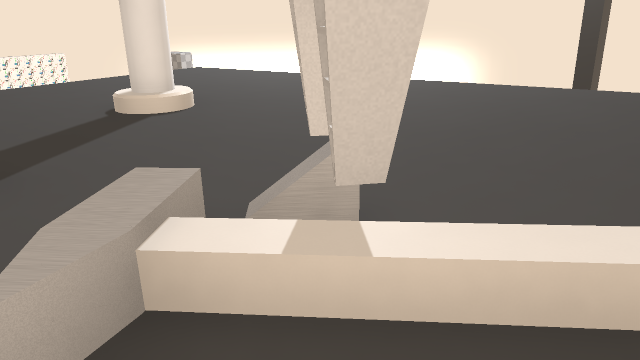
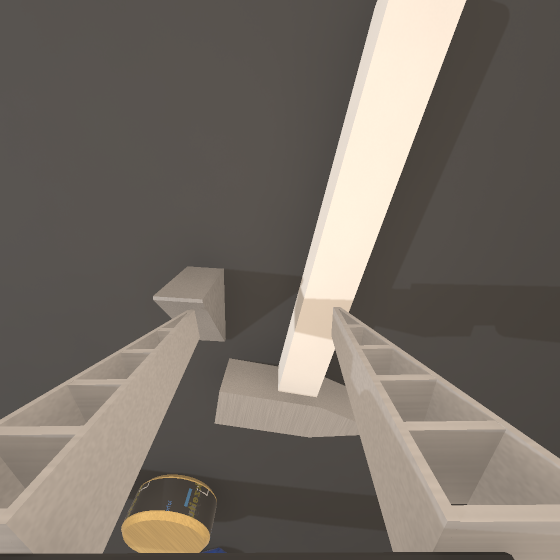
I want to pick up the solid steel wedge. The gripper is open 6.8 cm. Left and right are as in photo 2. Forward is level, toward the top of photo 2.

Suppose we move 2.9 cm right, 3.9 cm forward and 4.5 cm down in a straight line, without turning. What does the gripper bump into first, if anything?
The solid steel wedge
